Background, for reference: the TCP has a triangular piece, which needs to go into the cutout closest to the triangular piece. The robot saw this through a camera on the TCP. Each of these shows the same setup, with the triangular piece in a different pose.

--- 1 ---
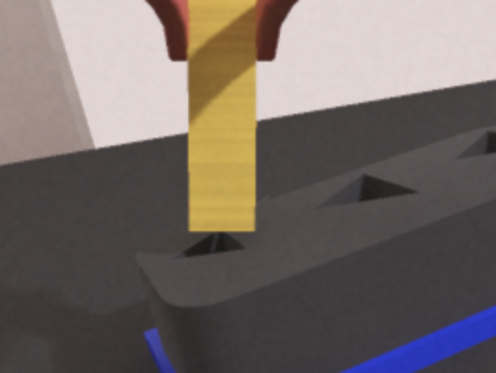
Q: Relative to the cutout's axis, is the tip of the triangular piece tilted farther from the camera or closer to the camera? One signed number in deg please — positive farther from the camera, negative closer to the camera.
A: -3
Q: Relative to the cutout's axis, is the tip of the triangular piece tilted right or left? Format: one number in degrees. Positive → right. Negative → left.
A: -14
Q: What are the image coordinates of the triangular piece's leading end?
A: [222, 226]
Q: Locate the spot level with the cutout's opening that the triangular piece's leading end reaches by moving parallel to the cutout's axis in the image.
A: [226, 242]
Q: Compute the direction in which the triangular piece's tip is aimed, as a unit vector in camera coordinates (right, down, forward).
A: [0.00, 0.98, 0.22]
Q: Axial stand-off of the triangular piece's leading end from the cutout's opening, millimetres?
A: 5 mm

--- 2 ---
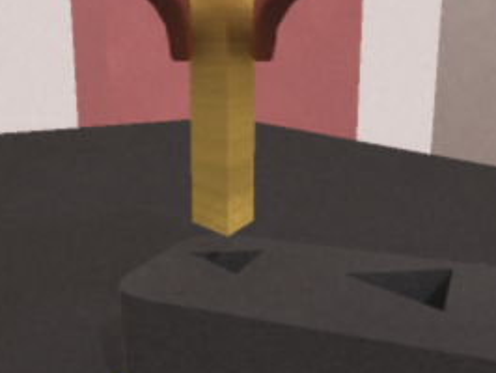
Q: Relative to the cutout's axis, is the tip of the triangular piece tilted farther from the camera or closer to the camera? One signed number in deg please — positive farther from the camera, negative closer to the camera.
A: 0
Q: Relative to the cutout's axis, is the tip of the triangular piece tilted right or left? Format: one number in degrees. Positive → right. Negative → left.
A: 0
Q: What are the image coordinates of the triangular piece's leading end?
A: [224, 225]
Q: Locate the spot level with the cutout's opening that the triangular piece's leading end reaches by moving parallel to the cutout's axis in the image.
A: [224, 260]
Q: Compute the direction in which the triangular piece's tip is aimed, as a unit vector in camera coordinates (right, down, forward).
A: [0.01, 0.97, 0.24]
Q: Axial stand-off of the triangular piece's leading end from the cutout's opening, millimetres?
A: 10 mm

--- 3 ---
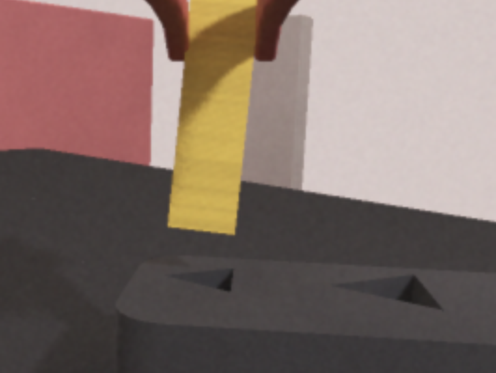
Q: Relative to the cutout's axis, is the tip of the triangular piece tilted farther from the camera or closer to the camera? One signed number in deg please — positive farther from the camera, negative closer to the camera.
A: -4
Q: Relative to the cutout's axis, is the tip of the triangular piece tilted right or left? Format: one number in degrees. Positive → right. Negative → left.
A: -4
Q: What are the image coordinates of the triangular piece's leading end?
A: [203, 227]
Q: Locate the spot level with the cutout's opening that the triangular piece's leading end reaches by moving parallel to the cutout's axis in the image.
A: [201, 278]
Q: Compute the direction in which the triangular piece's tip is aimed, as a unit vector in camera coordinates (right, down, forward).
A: [-0.10, 0.99, 0.10]
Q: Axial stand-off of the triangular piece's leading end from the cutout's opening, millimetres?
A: 13 mm

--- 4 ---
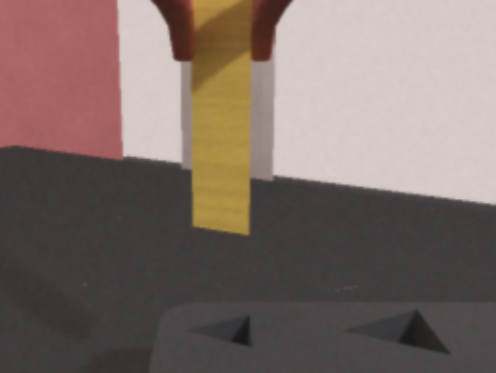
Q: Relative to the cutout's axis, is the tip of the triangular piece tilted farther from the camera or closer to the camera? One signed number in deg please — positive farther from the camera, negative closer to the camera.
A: 0
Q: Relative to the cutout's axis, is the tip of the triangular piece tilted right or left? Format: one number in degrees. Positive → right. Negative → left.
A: 0
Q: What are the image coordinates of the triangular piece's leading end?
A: [229, 226]
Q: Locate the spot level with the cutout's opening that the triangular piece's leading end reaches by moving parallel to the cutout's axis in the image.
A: [229, 330]
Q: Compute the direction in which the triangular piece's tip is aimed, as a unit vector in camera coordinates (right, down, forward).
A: [0.00, 0.98, 0.22]
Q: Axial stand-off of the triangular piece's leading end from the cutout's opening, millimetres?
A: 30 mm

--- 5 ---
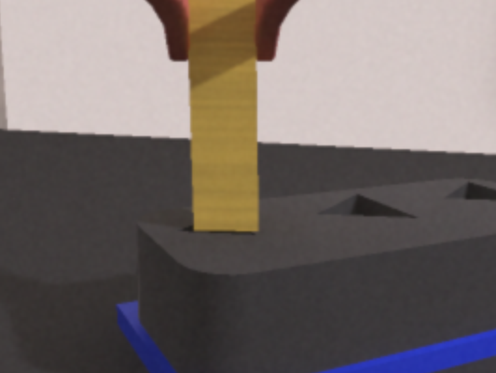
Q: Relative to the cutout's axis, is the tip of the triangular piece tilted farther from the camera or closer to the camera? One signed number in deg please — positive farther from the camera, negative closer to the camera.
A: -1
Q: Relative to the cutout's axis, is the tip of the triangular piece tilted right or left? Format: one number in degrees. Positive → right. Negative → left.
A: +2
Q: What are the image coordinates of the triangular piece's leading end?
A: [228, 225]
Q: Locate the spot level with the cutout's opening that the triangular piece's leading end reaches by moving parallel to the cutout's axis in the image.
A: [228, 226]
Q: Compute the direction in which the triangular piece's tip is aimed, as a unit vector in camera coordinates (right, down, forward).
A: [0.02, 0.97, 0.25]
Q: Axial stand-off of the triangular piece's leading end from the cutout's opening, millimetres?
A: 0 mm

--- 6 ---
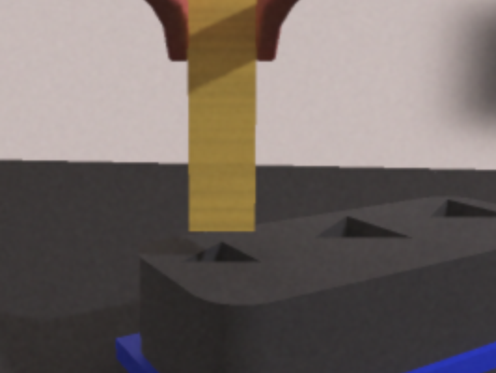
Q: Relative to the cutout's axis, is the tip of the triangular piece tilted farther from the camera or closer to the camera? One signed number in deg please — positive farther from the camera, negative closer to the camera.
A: 0
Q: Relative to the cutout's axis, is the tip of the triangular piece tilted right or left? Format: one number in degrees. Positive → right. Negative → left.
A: 0
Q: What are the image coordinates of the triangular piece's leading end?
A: [222, 226]
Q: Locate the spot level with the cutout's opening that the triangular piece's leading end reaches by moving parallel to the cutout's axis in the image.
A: [222, 253]
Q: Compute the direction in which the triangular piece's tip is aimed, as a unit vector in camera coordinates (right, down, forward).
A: [0.00, 0.98, 0.22]
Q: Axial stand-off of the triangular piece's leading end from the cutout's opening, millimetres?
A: 8 mm

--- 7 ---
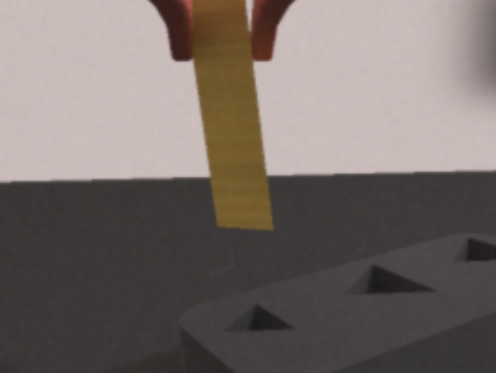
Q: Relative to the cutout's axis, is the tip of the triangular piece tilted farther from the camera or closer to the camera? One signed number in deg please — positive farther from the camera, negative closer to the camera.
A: +3
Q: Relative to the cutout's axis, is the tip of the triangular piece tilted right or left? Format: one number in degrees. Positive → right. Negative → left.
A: +5
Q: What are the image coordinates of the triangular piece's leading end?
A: [253, 221]
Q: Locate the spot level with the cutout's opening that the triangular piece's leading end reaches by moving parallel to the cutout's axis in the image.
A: [257, 324]
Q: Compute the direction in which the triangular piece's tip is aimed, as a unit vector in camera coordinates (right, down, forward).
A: [0.14, 0.95, 0.29]
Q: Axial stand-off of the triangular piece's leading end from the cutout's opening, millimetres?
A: 30 mm

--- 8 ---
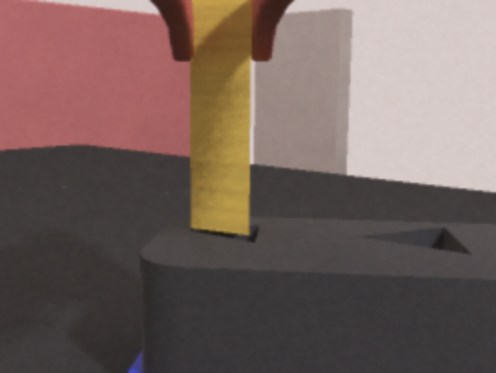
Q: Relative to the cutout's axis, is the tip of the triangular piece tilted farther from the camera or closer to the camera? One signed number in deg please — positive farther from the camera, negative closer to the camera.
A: 0
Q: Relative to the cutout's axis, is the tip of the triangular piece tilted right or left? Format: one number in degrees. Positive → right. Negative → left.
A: 0
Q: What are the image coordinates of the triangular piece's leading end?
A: [227, 227]
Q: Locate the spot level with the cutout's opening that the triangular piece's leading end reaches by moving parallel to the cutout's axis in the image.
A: [227, 232]
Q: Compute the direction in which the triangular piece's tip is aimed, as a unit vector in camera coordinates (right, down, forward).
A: [-0.01, 0.99, 0.17]
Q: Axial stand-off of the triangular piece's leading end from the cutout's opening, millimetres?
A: 1 mm
